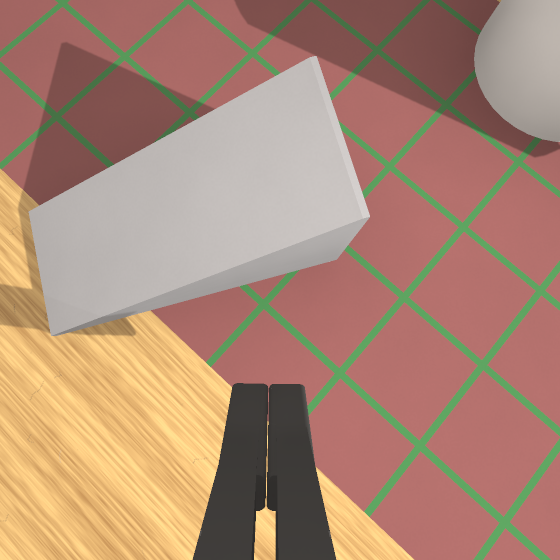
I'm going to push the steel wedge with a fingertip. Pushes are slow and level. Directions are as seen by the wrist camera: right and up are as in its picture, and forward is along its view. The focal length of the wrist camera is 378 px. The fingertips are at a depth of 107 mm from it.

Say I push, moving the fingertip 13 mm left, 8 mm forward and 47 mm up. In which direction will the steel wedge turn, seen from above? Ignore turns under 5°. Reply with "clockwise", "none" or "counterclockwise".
none

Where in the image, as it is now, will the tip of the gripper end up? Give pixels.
(224, 235)
